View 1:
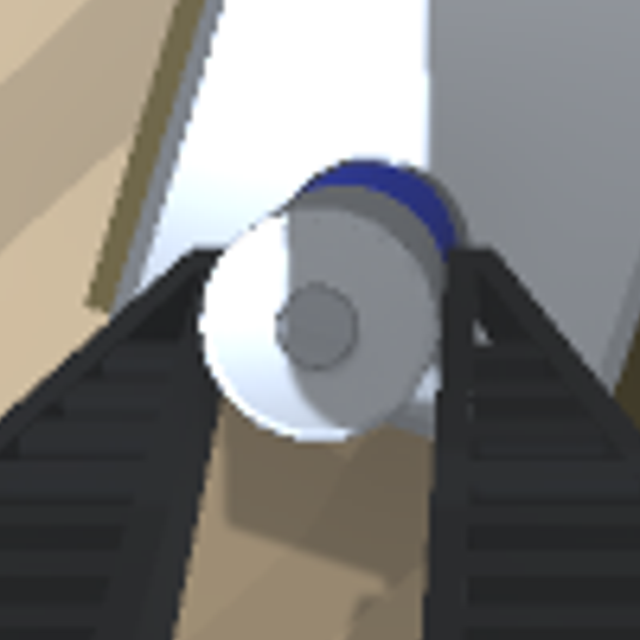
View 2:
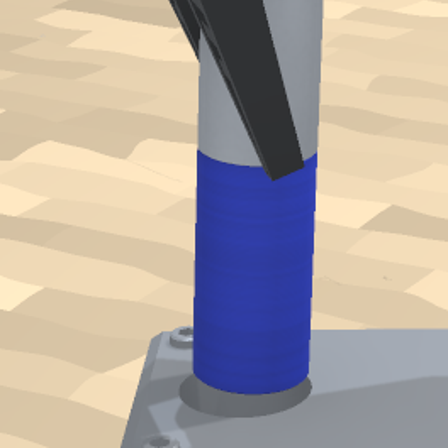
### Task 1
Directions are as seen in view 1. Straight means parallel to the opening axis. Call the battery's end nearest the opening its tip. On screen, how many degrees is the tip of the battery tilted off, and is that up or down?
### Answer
4°, down
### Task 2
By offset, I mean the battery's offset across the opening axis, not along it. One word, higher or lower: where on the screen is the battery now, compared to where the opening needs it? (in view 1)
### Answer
higher
